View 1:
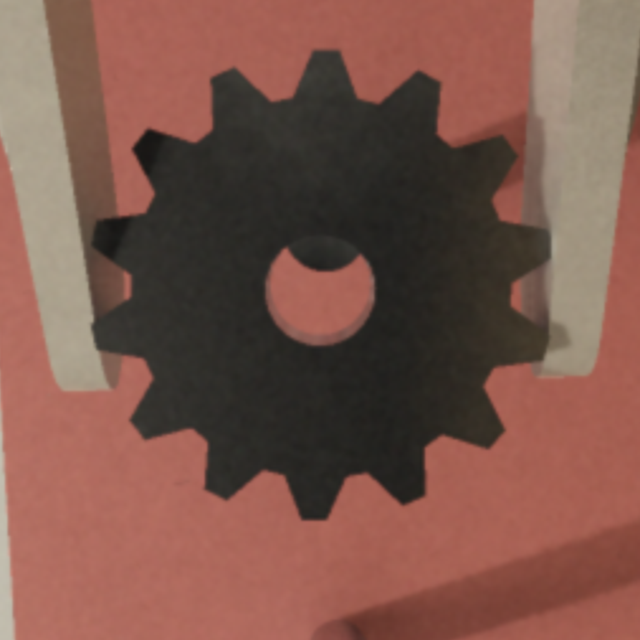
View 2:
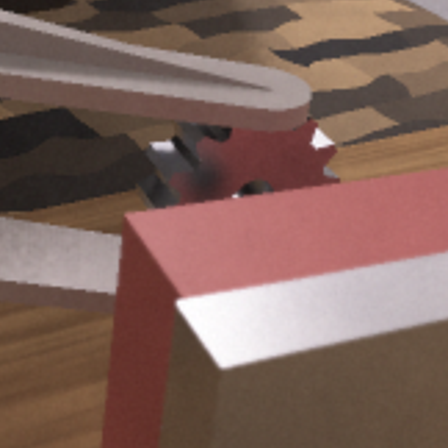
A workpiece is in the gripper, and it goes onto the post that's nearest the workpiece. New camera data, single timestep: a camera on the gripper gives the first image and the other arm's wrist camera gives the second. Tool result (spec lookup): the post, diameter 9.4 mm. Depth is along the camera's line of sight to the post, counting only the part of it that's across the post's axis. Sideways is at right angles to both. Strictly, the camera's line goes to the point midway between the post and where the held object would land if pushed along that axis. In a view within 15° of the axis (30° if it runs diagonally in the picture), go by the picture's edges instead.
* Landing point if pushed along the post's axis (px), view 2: (277, 228)
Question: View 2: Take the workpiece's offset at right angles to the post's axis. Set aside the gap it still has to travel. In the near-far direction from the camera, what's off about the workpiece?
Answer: It's too far from the camera.
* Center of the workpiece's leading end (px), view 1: (320, 284)
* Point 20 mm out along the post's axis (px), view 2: (212, 186)
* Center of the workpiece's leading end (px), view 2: (253, 200)
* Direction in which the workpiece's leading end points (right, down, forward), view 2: [0.45, 0.40, -0.80]
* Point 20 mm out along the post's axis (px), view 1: (325, 229)
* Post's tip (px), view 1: (325, 228)
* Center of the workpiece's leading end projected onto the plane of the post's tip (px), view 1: (320, 280)
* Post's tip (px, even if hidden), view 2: (253, 235)
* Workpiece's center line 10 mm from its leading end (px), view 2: (232, 178)
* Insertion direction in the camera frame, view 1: [0.04, -0.14, 0.99]
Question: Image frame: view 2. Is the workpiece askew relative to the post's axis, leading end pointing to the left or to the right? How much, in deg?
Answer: 0°
